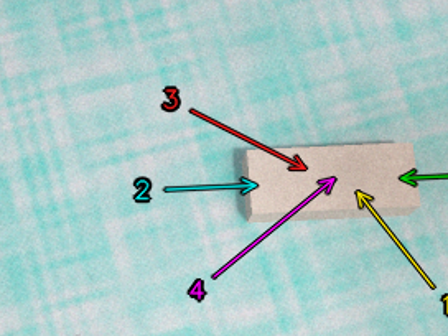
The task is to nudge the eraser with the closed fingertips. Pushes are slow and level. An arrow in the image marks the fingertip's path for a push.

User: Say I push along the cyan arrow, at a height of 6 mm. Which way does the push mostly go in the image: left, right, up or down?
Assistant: right

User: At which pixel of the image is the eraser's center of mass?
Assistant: [328, 183]

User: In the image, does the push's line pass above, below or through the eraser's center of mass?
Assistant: Through it

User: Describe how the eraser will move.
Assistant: It slides along with almost no turn.
